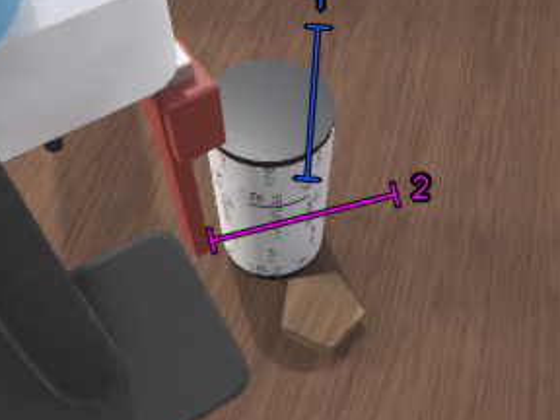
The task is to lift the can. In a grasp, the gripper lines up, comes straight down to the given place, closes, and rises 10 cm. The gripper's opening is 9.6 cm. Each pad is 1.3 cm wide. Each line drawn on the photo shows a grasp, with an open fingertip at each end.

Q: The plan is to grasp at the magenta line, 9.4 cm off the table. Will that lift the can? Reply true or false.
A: false
